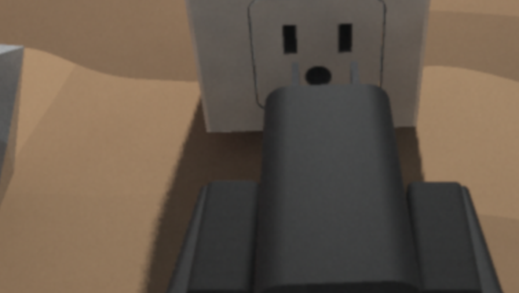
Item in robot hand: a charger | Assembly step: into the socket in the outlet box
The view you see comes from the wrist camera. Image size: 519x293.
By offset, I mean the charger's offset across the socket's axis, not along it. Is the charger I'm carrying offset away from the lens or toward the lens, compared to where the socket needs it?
It's offset away from the lens.

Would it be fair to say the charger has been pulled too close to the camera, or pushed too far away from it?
pushed

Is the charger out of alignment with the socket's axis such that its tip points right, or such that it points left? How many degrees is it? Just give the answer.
0°

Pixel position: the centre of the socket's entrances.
[317, 57]

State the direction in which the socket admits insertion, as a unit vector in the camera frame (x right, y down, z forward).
[-0.04, -0.65, 0.76]

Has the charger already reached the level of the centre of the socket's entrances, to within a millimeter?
No

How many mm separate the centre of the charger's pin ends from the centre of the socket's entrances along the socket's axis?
10.4 mm

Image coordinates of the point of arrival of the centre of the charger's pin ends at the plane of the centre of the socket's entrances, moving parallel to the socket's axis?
[323, 62]

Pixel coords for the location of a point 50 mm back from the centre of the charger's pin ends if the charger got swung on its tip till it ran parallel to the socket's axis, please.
[334, 279]

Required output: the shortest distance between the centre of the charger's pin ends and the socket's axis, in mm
2.1 mm
